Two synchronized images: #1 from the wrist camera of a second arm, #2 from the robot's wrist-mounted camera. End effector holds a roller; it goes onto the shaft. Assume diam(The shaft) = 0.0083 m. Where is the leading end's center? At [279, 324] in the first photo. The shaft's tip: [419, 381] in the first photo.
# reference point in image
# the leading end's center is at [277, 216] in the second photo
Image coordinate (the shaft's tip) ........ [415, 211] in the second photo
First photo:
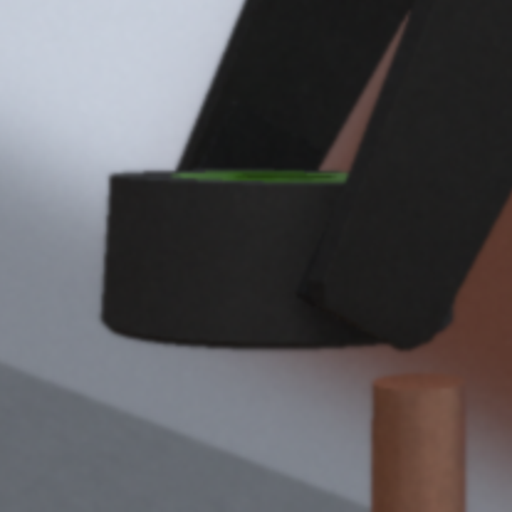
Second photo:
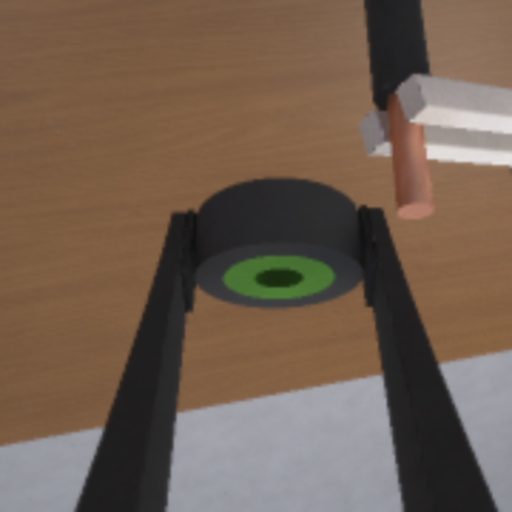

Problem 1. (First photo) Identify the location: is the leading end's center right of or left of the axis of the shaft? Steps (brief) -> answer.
Leading end at [279, 324], shaft at [419, 381]
Gap along the axis ≈ 1.1 mm
Pushed straight on, it lands at [279, 335]
Its miss has a component of 139.6 px left
Scale that way ≈ 10.49 px/mm
Offset = 139.6 / 10.49 = 13.3 mm
=> left
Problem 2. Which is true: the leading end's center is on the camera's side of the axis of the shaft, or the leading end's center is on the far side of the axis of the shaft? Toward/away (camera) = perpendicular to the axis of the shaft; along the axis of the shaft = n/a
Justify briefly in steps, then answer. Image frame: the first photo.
The first photo: leading end at [279, 324], shaft at [419, 381]
The second photo: leading end at [277, 216], shaft at [415, 211]
Let g be the gap along the axis, d the offset away from the first photo's camera, and s the offset to the right in the first photo
s ≈ -13.3 mm
In the first photo it looks 5.8 mm out along the axis: 0.99 g + 0.17 d + 0.01 s = 5.8
In the second photo it looks -30.7 mm across the axis (right is positive): -0.79 d + 0.62 s = -30.7
Solving: g = 1.1 mm, d = 28.4 mm
=> far side
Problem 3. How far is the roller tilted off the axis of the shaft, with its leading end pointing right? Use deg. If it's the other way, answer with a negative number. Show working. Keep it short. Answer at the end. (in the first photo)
Leading end at [279, 324]
10 mm back along its center line: [284, 226]
If it were straight, that would be at [281, 226]
The difference has a component of 2.1 px right
At about 9.54 px/mm, that's 2.1 / 9.54 = 0.2 mm
Its tail end leans asin(0.2 / 10) = 1° that way, so its leading end points left
=> -1
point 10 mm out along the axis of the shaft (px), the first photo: [420, 263]
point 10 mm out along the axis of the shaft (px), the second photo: [419, 251]
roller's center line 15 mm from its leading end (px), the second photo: [279, 277]
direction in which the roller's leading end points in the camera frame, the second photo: [-0.03, -0.88, 0.48]
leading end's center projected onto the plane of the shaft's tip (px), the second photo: [277, 212]
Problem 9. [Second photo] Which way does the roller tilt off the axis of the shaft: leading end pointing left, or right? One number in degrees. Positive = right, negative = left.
0
